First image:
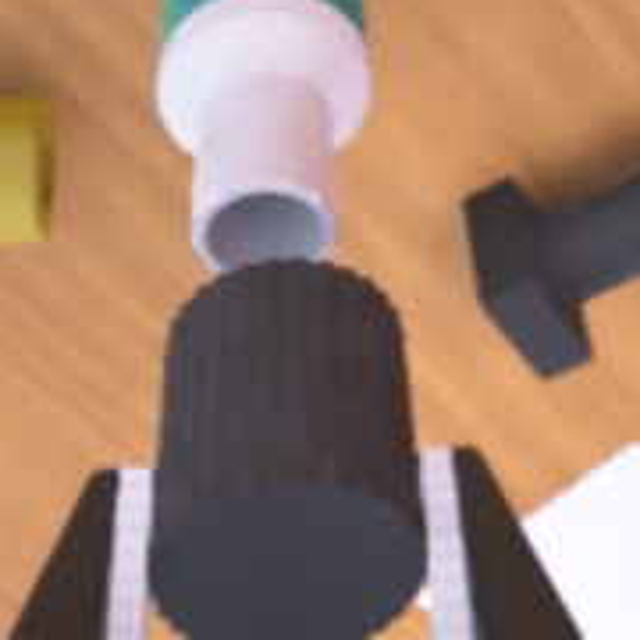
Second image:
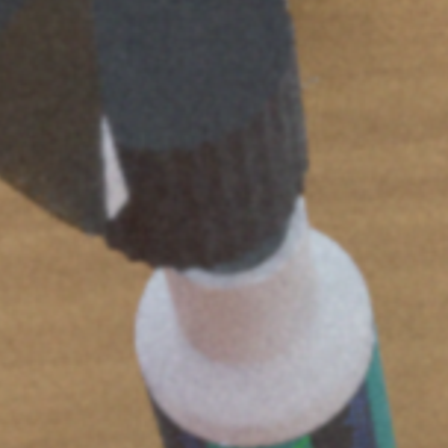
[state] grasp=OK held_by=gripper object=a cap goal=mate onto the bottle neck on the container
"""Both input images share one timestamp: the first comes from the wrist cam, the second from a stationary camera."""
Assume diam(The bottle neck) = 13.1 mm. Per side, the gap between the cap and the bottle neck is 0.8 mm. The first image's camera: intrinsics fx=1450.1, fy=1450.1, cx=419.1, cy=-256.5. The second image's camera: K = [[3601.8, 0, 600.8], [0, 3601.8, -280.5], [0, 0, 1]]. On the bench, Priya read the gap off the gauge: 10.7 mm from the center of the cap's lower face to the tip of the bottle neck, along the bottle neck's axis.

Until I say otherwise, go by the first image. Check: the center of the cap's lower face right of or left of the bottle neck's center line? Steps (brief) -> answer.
Leading end at (285, 345), bottle neck at (265, 236)
Gap along the axis ≈ 10.7 mm
Pushed straight on, it lands at (284, 245)
Its miss has a component of 19.2 px right
Scale that way ≈ 11.21 px/mm
Offset = 19.2 / 11.21 = 1.7 mm
Answer: Right
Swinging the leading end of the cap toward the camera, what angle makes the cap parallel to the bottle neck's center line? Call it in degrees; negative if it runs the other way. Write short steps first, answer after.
If it were straight, the cap would be seen about 51° from end-on
It's seen about 48° from end-on
Its rear end leans 51 - 48 = 3° toward the camera, so its leading end points away from the camera
Answer: 3
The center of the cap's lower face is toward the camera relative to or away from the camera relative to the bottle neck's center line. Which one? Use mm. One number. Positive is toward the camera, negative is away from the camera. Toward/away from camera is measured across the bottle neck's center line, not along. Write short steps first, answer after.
The first image: leading end at (285, 345), bottle neck at (265, 236)
The second image: leading end at (190, 165), bottle neck at (229, 220)
Let g be the gap along the axis, d the offset away from the first image's camera, and s the offset to the right in the first image
s ≈ 1.7 mm
In the first image it looks 8.7 mm out along the axis: 0.74 g + 0.68 d - 0.01 s = 8.7
In the second image it looks -2.1 mm across the axis (right is positive): -0.68 d - 0.74 s = -2.1
Solving: g = 10.6 mm, d = 1.2 mm
Answer: -1.2
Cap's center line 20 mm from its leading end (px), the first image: (289, 572)
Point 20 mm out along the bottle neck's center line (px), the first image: (265, 436)
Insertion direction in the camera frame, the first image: [-0.09, -0.48, 0.87]
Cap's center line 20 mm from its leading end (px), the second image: (169, 43)
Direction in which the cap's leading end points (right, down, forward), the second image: [-0.01, 0.59, 0.81]
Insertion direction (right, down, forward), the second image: [0.03, 0.61, 0.80]
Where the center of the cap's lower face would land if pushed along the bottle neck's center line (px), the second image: (205, 228)
